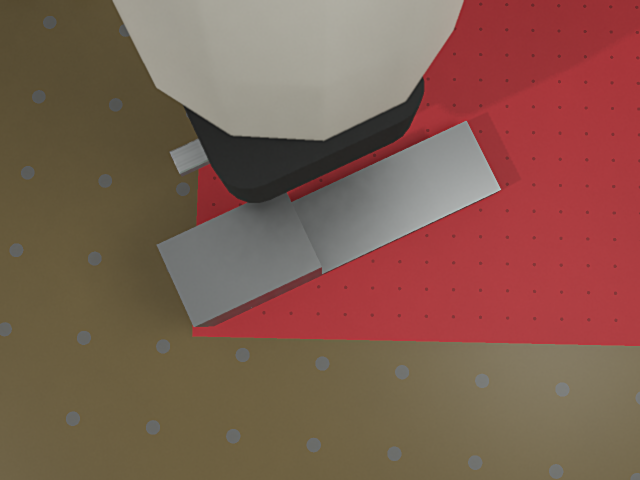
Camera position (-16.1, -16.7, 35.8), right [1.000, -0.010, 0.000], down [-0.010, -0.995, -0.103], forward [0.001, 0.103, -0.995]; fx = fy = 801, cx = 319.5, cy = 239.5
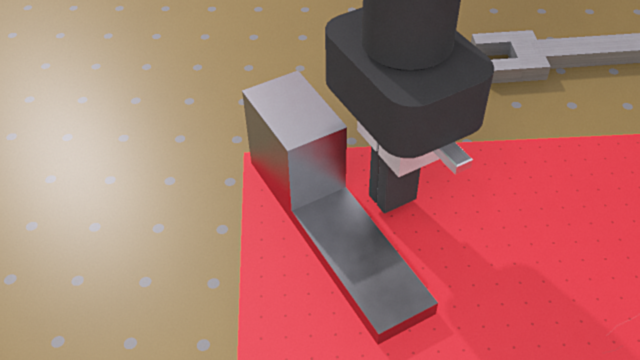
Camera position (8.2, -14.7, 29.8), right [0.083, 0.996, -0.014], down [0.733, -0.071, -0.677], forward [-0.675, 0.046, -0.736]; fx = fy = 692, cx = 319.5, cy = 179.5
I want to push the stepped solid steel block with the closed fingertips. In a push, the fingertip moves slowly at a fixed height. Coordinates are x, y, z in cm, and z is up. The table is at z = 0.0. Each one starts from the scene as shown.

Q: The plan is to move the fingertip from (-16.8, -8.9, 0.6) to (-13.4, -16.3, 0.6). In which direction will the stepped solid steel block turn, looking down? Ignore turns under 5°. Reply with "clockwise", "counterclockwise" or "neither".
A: clockwise

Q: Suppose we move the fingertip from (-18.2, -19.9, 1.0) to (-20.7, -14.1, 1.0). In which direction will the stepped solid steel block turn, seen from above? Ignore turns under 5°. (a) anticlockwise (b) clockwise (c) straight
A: b

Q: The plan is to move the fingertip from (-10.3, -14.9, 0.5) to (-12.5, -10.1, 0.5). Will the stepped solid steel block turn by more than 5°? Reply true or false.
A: true

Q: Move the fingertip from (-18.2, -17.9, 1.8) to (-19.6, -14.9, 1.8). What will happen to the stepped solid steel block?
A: It slides, and turns clockwise by about 15° (seen from above).

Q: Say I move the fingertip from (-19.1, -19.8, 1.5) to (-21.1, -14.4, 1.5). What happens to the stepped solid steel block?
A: It slides, and turns clockwise by about 25° (seen from above).
